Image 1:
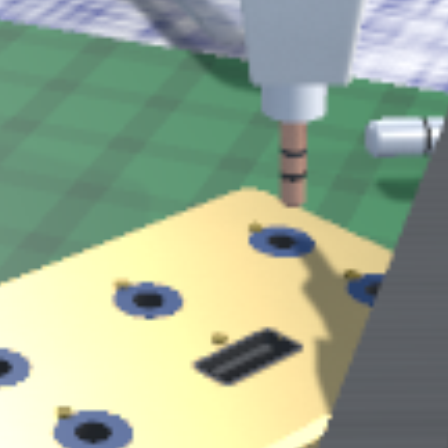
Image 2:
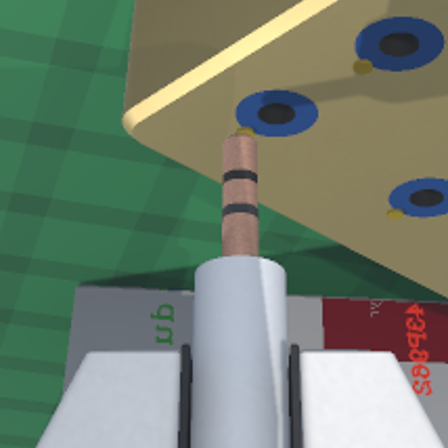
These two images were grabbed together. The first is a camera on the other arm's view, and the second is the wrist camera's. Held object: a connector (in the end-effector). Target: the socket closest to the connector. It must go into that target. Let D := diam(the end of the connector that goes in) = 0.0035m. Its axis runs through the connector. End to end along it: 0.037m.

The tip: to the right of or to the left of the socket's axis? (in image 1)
Right
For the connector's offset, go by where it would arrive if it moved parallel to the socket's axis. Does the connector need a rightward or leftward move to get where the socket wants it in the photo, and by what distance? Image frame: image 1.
Leftward, 1.0 mm
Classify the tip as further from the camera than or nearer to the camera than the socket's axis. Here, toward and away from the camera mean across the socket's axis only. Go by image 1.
Further
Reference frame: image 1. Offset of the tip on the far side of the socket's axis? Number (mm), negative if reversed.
3.9
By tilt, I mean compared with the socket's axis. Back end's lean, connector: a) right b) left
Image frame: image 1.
b
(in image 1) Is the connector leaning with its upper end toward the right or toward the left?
Its upper end is leaning toward the left.
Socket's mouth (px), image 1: (281, 241)
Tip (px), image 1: (292, 203)
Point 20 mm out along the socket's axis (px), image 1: (291, 104)
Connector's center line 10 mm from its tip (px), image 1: (293, 136)
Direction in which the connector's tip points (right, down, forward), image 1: [0.01, 0.94, 0.33]
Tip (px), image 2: (240, 139)
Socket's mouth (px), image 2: (276, 113)
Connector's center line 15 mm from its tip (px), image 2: (240, 285)
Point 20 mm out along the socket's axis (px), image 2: (278, 300)
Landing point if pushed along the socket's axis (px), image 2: (240, 106)
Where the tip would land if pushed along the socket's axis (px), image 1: (290, 229)
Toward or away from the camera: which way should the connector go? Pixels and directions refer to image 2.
Away from the camera
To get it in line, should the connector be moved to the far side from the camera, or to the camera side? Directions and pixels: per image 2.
To the far side from the camera, 1.3 mm.
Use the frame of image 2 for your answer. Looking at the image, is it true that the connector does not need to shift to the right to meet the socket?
No
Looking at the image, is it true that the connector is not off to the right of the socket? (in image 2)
Yes
